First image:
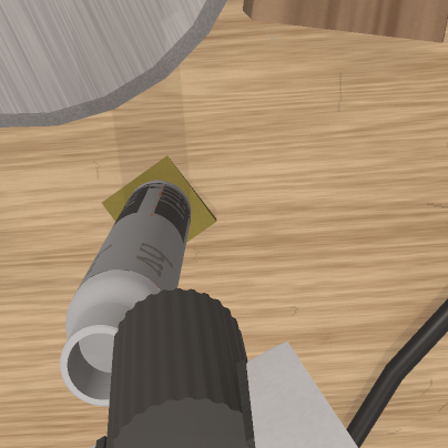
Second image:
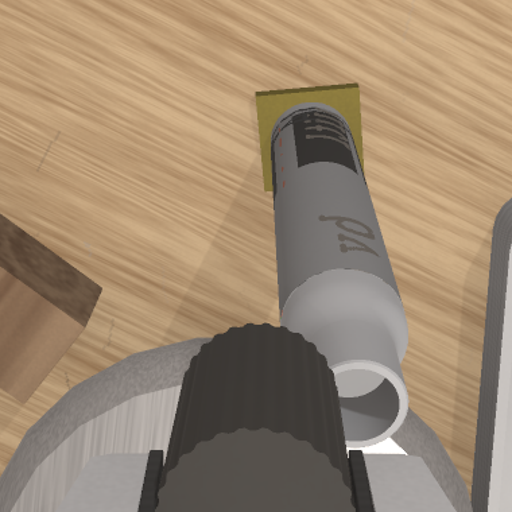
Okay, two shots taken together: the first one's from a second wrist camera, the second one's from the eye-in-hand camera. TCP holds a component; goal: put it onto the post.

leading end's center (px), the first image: (178, 347)
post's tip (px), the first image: (101, 366)
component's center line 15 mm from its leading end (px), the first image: (183, 408)
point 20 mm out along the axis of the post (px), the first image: (76, 434)
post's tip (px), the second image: (357, 405)
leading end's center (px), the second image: (259, 397)
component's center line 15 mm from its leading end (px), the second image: (257, 459)
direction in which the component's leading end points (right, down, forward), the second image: [0.02, -0.15, 0.99]
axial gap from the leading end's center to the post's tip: 1.8 mm
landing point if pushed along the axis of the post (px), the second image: (259, 388)
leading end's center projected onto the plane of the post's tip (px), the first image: (178, 342)
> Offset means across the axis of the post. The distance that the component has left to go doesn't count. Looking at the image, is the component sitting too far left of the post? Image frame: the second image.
Yes
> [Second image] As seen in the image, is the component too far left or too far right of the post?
Too far left
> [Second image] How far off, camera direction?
3.8 mm too close to the camera.
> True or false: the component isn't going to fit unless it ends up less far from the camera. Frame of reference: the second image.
False
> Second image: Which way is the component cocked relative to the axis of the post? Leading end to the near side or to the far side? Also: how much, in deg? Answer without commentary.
10° to the far side
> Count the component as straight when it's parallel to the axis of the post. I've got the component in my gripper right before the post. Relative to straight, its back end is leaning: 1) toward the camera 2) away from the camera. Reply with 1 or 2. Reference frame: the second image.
1
